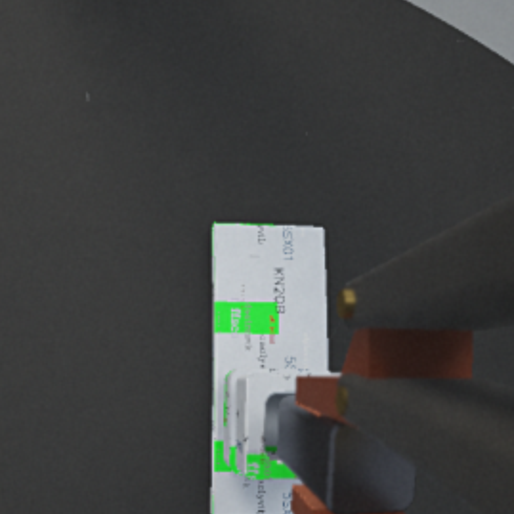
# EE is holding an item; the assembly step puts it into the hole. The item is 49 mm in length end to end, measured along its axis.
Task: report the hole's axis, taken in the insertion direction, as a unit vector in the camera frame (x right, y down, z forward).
[-0.01, 0.04, 1.00]

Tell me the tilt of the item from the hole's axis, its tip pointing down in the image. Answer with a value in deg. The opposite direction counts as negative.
-4

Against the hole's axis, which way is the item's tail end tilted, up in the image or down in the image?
down

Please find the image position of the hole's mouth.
[298, 427]

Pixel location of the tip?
[310, 429]

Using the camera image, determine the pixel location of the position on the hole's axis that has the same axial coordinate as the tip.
[306, 429]

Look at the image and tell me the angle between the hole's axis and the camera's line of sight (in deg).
15

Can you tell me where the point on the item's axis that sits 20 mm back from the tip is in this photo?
[332, 442]

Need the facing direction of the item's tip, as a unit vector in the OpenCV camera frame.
[0.00, -0.04, 1.00]

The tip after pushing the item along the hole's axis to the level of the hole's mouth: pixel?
[301, 426]

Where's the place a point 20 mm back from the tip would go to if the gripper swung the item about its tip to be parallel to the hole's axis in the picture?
[332, 436]

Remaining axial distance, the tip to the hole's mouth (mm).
9.7 mm
